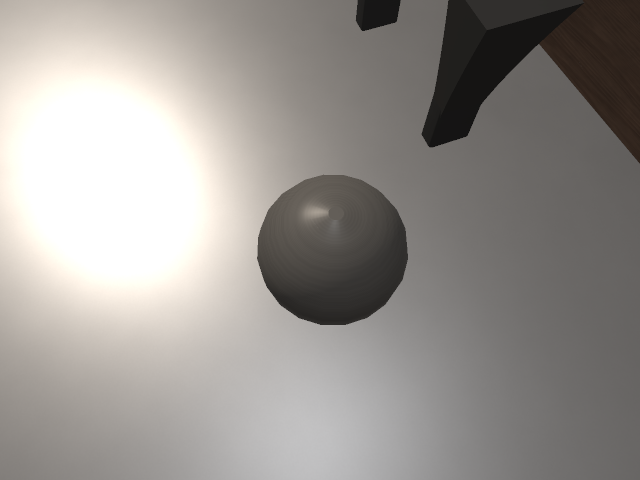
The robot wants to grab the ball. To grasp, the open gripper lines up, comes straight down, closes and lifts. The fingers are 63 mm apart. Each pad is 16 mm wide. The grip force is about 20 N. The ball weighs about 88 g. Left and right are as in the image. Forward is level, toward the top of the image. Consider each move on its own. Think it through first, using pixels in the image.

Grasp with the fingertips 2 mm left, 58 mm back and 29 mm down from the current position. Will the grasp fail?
Open fingertips: [374, 162] and [433, 277]
Their height above the table: 33 mm
Way in: clear.
The fingers overlap it by 16 mm from their tips.
They meet a corner or a slope.
That's too steep for friction to hold.
Answer: Yes.

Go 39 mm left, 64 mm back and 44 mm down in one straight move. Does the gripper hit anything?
Path of the gripper's tip: [408, 74] to [319, 242]
Height above the table: 62 mm to 18 mm
After 30 mm, a finger hits the ball at [393, 207].
Answer: Yes

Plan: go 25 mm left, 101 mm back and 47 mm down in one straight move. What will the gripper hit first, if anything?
Path of the gripper's tip: [408, 74] to [352, 321]
Height above the table: 62 mm to 15 mm
After 39 mm, a finger hits the ball at [401, 223].
Answer: The ball
